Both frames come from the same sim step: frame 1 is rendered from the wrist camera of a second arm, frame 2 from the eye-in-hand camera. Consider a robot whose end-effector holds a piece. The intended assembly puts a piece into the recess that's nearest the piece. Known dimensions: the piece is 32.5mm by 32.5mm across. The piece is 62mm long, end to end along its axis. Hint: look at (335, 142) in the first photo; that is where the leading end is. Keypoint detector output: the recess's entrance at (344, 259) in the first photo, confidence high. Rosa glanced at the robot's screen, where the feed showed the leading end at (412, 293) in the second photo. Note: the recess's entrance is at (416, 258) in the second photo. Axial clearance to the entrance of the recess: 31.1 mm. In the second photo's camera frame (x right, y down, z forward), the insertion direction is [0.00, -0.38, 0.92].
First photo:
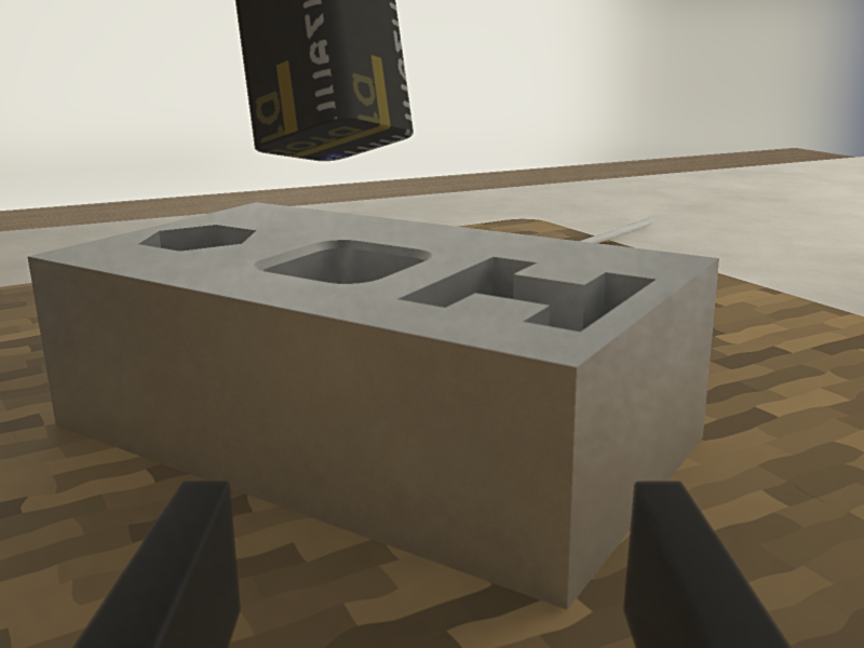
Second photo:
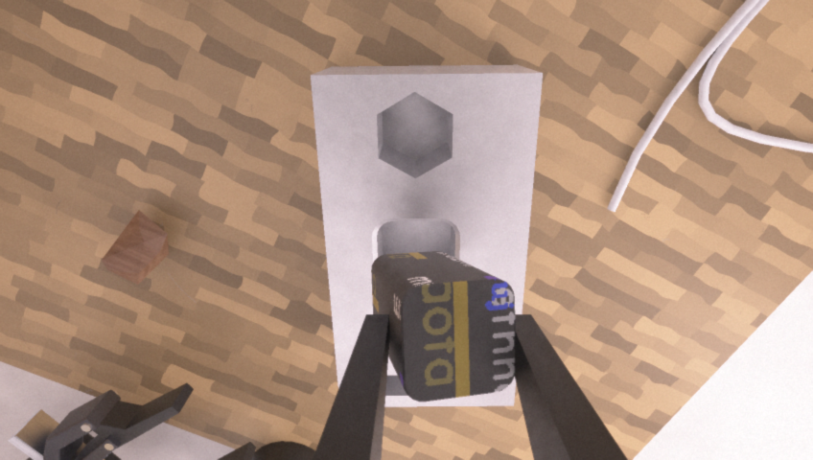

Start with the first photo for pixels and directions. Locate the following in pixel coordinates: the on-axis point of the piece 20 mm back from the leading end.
(325, 66)
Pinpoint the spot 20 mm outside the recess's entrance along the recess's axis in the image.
(340, 185)
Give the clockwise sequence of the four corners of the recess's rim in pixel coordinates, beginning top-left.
(249, 266), (334, 239), (435, 253), (356, 284)
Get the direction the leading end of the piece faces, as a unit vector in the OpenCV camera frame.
[0.14, 0.99, -0.03]
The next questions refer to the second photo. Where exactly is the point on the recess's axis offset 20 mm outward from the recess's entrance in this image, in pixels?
(416, 279)
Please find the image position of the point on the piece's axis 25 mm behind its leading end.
(428, 308)
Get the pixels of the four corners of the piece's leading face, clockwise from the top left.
(371, 256), (449, 251), (451, 327), (375, 335)
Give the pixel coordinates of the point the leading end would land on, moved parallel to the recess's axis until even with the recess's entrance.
(413, 259)
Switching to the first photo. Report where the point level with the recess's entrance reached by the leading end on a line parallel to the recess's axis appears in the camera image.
(341, 260)
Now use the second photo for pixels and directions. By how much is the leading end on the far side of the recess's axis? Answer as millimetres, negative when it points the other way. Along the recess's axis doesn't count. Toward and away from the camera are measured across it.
0
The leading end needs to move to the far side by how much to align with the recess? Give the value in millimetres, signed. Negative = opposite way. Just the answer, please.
0
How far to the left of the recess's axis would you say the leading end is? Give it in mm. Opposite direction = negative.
1
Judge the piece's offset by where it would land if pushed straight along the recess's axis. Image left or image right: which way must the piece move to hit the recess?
Image right
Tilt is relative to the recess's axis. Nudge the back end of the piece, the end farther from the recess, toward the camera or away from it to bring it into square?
Away from it
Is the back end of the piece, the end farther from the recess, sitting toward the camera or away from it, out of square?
Toward the camera
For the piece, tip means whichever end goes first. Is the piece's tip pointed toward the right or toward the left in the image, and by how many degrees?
Toward the left, 12.5°
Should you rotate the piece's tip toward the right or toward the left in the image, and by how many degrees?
Toward the right, 12.5°
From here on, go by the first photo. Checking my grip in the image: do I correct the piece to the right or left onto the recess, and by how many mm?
Right, 1 mm
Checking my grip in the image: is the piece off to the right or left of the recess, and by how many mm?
Left, 1 mm
